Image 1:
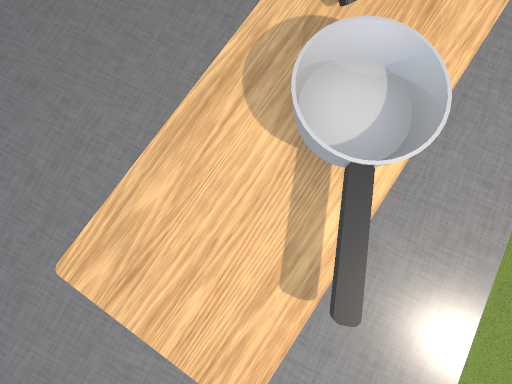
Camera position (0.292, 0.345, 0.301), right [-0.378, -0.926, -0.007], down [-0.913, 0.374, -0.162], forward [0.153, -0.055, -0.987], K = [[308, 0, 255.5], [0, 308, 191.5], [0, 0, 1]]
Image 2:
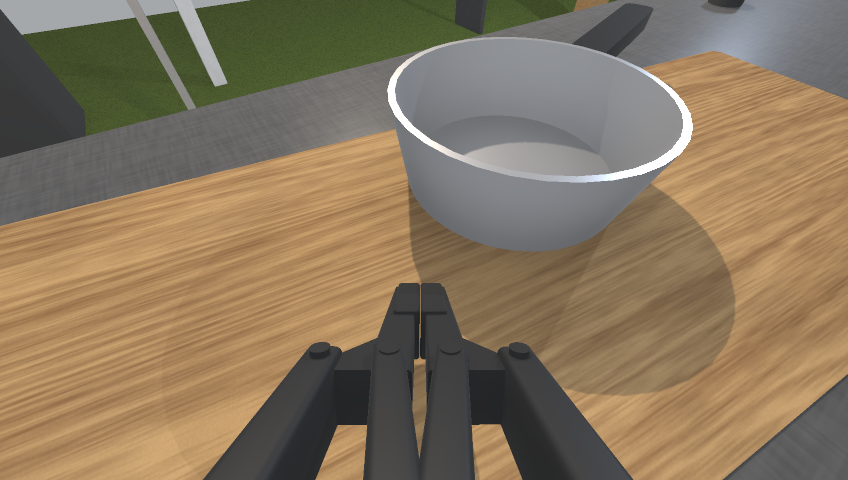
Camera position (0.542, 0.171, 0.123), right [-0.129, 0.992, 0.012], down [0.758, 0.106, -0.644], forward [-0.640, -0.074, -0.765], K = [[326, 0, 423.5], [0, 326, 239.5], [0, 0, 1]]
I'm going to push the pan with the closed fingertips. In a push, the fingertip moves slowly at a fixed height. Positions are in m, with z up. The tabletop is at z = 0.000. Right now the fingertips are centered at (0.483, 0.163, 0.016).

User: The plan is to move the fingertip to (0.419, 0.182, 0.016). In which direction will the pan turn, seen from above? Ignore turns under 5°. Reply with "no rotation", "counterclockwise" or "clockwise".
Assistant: no rotation

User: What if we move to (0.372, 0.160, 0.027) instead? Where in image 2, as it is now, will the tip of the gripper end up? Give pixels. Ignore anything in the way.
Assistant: (441, 118)

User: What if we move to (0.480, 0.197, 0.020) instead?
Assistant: (514, 300)

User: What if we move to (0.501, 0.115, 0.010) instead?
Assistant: (282, 339)

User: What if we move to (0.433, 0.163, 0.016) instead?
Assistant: (434, 208)

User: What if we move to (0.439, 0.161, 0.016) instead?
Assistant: (428, 216)
